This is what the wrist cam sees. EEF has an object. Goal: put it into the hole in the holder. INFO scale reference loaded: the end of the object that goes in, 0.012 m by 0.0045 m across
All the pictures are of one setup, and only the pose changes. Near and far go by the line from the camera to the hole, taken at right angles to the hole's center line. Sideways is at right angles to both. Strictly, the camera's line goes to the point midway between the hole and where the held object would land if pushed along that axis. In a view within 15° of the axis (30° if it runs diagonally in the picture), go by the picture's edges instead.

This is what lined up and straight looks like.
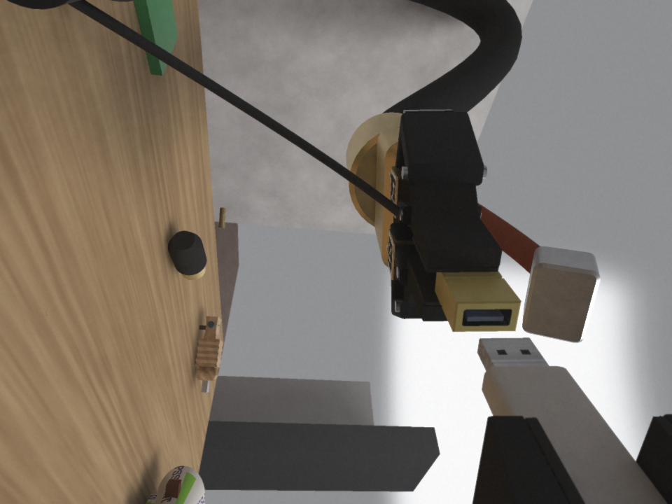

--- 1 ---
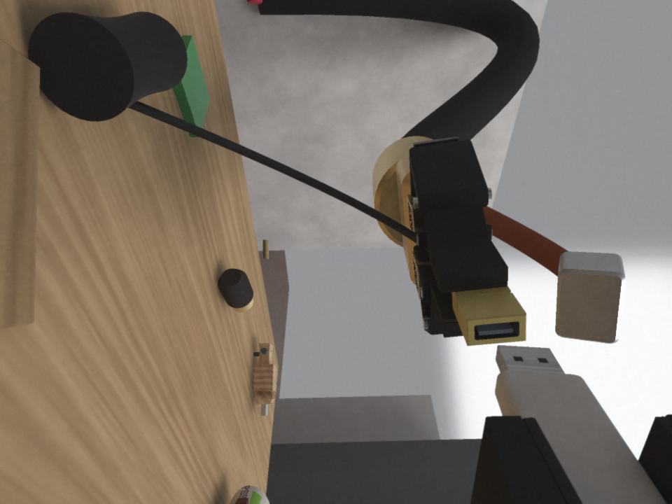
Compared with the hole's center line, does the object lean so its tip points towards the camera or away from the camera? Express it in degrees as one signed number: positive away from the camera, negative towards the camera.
+4
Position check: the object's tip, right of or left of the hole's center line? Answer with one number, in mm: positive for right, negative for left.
+2.8

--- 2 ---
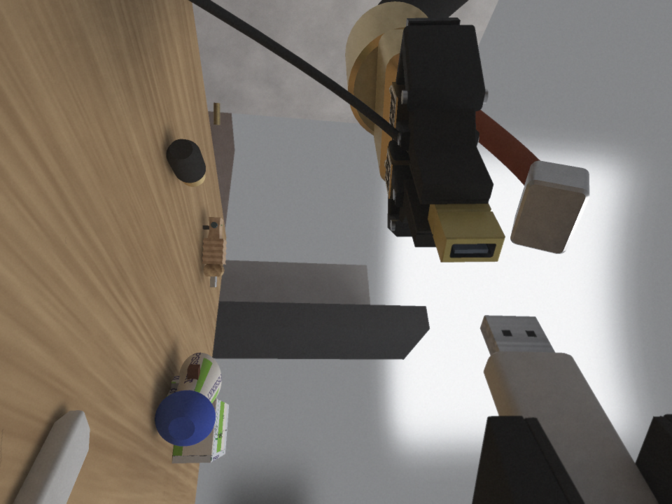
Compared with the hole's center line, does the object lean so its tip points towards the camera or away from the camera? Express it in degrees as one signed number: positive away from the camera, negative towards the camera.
+3
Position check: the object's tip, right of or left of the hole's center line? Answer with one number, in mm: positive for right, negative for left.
+1.3

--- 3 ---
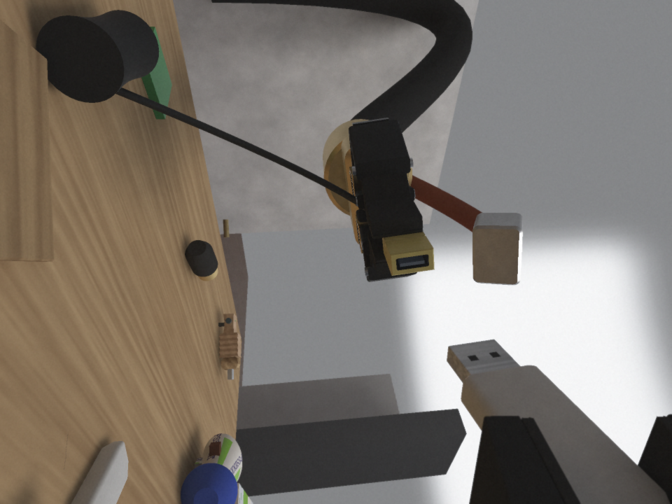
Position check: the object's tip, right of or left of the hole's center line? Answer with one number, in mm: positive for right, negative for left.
+3.6

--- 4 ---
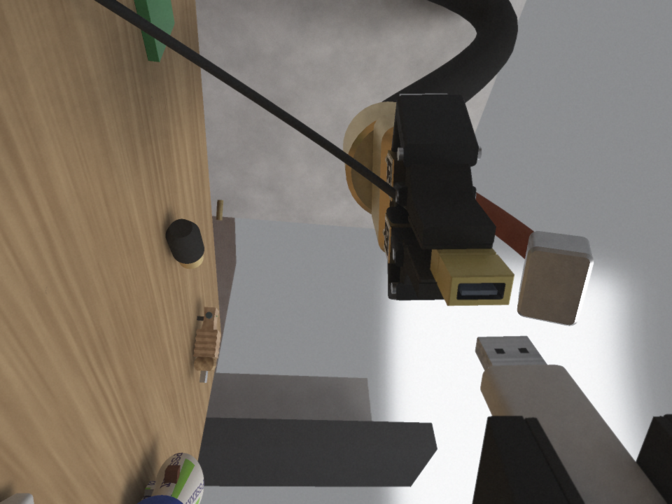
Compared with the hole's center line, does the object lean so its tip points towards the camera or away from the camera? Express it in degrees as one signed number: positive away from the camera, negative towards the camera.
-1
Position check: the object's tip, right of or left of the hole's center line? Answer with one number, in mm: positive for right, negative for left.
-2.5

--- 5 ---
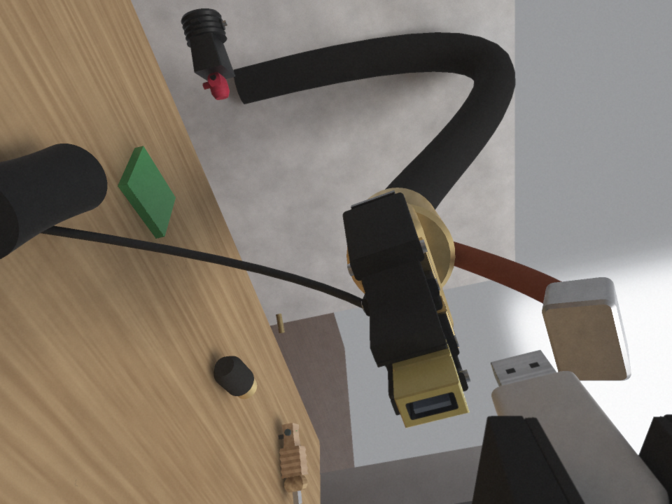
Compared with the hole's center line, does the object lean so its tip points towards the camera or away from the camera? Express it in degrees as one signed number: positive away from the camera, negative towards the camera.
0
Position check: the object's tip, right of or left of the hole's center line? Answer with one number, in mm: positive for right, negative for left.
+23.1

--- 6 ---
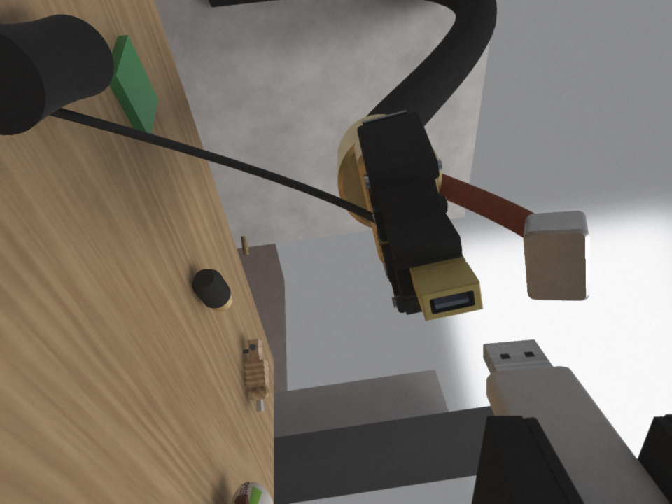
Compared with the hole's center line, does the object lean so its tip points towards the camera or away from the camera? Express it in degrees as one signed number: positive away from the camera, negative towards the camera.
+3
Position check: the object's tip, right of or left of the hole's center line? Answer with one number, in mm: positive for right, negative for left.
+6.9

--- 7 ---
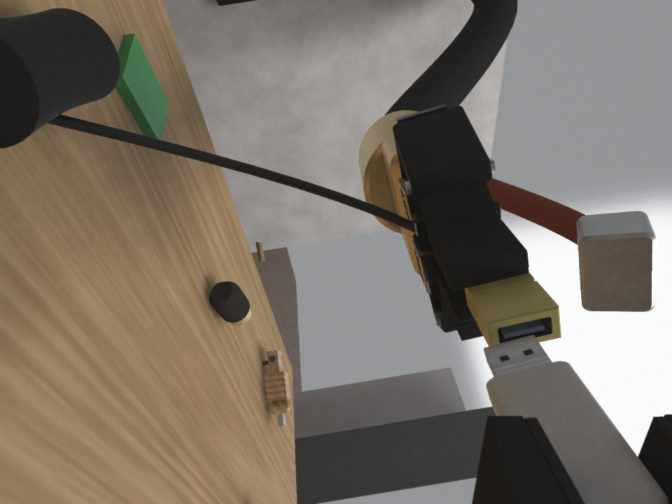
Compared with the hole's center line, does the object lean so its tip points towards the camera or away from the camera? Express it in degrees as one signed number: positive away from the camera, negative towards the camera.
+3
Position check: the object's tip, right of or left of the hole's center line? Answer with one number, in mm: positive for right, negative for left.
-5.1
